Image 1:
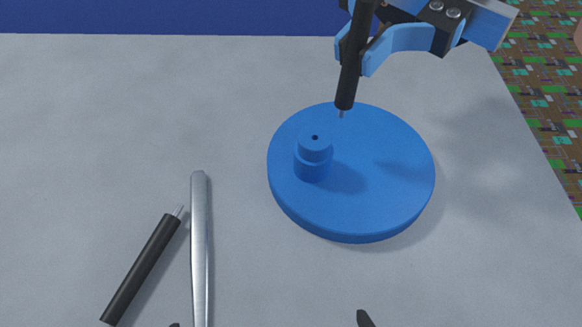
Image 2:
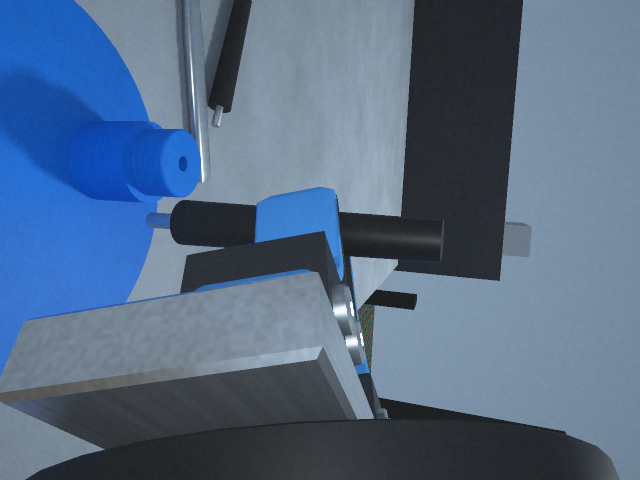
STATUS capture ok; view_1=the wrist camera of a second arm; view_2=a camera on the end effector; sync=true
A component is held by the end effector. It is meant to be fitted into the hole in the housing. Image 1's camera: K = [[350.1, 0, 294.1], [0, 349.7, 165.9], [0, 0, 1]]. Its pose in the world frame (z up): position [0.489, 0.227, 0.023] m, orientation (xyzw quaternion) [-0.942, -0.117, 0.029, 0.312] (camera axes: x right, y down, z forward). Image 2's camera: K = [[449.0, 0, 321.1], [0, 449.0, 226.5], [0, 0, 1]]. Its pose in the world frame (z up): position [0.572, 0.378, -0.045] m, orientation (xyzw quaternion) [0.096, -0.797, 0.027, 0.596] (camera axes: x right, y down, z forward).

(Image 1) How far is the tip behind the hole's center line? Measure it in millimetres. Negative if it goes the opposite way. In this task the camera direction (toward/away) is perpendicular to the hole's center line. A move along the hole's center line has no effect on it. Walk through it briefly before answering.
Image 1: tip at [340, 116], hole at [314, 137]
Image 2: tip at [150, 219], hole at [183, 163]
Let g be the gap along the axis, d the offset away from image 1's camera, and s the offset to the right in image 1
s ≈ 12.1 mm
In image 1 it looks 12.7 mm out along the axis: 0.66 g + 0.75 d - 0.04 s = 12.7
In image 2 it looks -7.3 mm out along the axis: 0.83 g - 0.12 d - 0.55 s = -7.3
Solving: g = 1.6 mm, d = 16.2 mm
Final answer: 16.2

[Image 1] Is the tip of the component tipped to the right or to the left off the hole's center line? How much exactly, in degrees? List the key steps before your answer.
Tip at [340, 116]
50 mm back along its center line: [358, 33]
If it were straight, that would be at [355, 33]
The difference has a component of 3.3 px to the right
At about 2.36 px/mm, that's 3.3 / 2.36 = 1.4 mm
Its tail end leans asin(1.4 / 50) = 2° that way, so its tip points to the left
Final answer: 2° left

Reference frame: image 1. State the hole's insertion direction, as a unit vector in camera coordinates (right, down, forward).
[-0.02, 0.59, 0.80]

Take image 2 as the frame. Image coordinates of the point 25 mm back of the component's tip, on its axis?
[246, 226]

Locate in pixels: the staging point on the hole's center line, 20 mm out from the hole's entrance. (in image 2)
[252, 166]

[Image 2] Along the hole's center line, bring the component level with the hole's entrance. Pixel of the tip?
[145, 219]

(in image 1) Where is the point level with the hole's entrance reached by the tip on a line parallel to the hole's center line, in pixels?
[340, 118]
